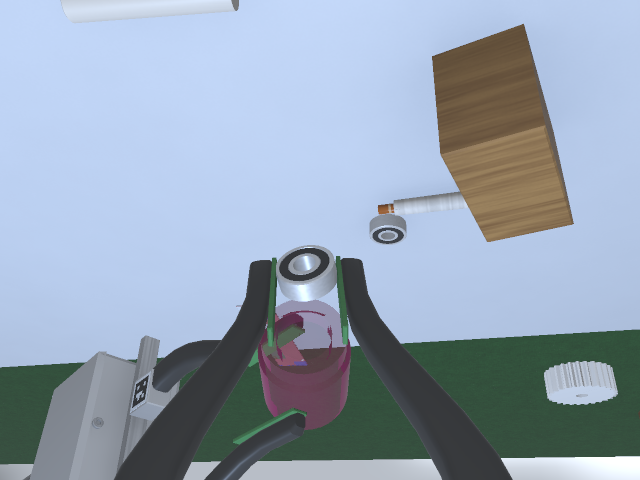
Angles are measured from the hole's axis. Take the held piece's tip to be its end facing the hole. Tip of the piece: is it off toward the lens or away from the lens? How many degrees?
Toward the lens, 13°
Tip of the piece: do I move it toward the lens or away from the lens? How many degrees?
Away from the lens, 13°
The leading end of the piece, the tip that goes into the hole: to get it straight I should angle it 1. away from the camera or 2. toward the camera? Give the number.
1
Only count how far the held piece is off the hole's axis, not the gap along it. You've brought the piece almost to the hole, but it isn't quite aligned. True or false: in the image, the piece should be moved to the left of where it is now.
True
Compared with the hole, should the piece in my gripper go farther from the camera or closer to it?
It should go closer to the camera.
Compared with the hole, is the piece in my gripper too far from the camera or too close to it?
It's too far from the camera.
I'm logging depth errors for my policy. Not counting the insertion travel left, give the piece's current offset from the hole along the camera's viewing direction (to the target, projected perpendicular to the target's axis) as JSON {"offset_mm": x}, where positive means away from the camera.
{"offset_mm": 6.2}
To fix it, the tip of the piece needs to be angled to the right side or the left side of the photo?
It needs to be angled to the left side.
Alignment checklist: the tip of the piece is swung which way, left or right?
right
